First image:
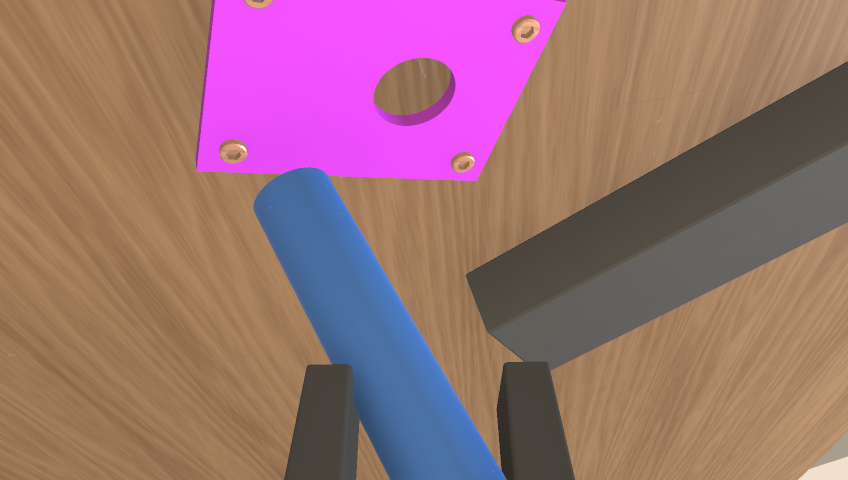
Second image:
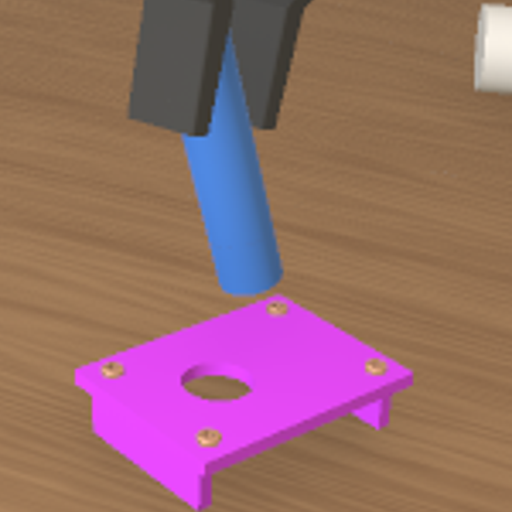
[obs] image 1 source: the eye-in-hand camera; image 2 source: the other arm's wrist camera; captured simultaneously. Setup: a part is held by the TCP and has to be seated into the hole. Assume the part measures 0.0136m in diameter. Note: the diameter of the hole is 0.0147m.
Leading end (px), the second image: (251, 276)
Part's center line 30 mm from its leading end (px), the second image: (222, 154)

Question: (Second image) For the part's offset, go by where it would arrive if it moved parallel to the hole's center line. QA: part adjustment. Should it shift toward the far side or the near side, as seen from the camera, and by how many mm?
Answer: Near side, 24.5 mm
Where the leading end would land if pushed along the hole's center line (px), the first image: (282, 150)
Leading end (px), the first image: (292, 195)
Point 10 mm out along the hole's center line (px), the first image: (430, 132)
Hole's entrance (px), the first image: (414, 93)
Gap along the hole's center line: 11.2 mm

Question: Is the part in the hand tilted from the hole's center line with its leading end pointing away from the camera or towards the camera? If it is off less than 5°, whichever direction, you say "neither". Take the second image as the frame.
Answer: Away

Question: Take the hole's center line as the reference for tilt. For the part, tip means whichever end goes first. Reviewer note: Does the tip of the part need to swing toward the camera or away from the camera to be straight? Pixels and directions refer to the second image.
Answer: The tip needs to swing 8.3° toward the camera.

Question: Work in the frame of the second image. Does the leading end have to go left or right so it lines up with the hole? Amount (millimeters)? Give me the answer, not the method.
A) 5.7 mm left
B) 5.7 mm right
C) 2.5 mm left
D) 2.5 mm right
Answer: A
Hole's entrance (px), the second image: (217, 381)
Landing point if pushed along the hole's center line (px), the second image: (248, 323)
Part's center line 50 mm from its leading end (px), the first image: (441, 468)

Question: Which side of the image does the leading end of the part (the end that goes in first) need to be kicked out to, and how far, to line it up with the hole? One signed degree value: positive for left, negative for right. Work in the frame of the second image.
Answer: 13.5°

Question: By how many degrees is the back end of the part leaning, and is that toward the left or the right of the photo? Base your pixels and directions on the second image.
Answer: 13.5°, toward the left.

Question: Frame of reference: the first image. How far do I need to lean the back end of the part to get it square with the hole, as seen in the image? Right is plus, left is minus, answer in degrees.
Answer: -12.6°

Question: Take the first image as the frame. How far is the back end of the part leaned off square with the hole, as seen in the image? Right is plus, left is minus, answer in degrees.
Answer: 12.6°
